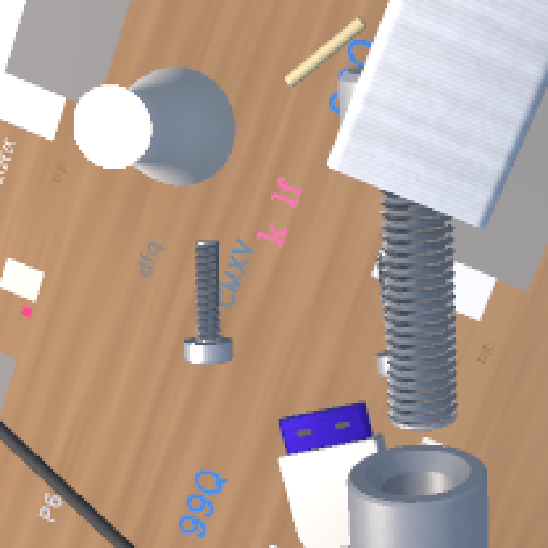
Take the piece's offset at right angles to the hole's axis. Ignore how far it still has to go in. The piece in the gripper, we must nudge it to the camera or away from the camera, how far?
To the camera, 1 mm.

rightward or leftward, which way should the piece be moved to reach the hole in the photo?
leftward

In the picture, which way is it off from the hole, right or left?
right

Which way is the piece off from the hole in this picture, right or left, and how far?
Right, 1 mm
